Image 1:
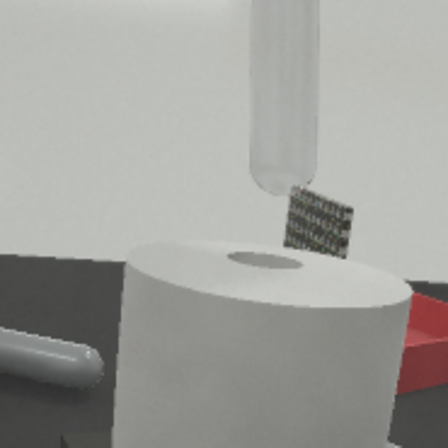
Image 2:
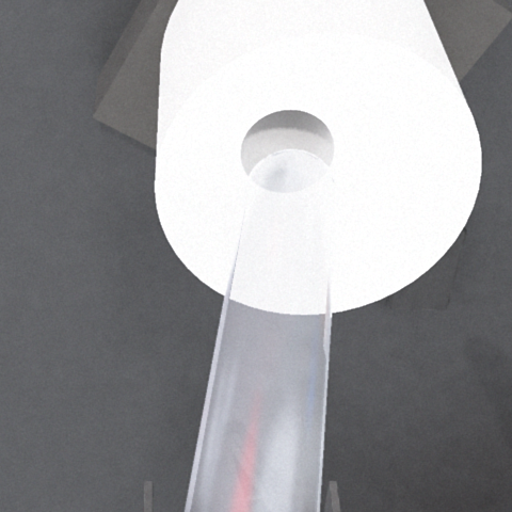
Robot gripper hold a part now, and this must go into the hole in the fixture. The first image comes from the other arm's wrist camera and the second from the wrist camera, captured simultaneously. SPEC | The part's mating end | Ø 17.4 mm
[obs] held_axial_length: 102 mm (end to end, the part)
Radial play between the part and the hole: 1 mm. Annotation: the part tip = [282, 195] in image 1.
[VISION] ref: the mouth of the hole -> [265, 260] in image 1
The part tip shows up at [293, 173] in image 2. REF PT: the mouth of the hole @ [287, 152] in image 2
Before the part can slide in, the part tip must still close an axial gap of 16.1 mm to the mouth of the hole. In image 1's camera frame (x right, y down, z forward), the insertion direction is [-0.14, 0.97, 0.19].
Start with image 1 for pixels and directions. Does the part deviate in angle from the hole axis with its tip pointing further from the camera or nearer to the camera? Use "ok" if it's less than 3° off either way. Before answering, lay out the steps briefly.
If it were straight, the part would be seen about 84° from end-on
It's seen about 88° from end-on
Its tail end leans 88 - 84 = 4° further from the camera, so its tip points nearer to the camera
Answer: nearer
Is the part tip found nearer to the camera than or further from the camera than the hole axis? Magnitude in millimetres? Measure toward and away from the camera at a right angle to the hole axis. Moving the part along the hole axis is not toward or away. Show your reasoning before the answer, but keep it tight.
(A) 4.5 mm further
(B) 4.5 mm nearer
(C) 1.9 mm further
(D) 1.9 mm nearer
Image 1: tip at [282, 195], hole at [265, 260]
Image 2: tip at [293, 173], hole at [287, 152]
Let g be the gap along the axis, d the offset away from image 1's camera, and s the offset to the right in image 1
s ≈ 2.3 mm
In image 1 it looks 16.7 mm out along the axis: 0.98 g + 0.18 d = 16.7
In image 2 it looks 4.0 mm out along the axis: 0.51 g - 0.81 d - 0.29 s = 4.0
Solving: g = 16.2 mm, d = 4.5 mm
Answer: A
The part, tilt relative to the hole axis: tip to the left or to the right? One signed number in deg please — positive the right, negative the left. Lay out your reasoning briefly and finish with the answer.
Tip at [282, 195]
30 mm back along its center line: [284, 77]
If it were straight, that would be at [299, 77]
The difference has a component of 14.8 px to the left
At about 3.99 px/mm, that's 14.8 / 3.99 = 3.7 mm
Its tail end leans asin(3.7 / 30) = 7° that way, so its tip points to the right
Answer: 7
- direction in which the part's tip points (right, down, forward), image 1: [-0.01, 0.99, 0.13]
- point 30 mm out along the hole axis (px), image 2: [299, 236]
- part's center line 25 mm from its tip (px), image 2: [284, 250]
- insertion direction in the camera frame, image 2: [0.00, -0.68, 0.73]
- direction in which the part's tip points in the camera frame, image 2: [0.14, -0.67, 0.72]
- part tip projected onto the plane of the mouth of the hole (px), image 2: [287, 130]
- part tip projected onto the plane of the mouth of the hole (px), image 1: [274, 258]
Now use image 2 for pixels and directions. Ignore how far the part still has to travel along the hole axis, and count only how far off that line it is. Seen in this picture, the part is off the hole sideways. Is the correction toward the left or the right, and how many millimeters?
Toward the left, 0.7 mm
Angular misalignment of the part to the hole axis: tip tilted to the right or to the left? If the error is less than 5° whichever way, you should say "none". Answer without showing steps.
right
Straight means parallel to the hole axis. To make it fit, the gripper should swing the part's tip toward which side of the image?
Left
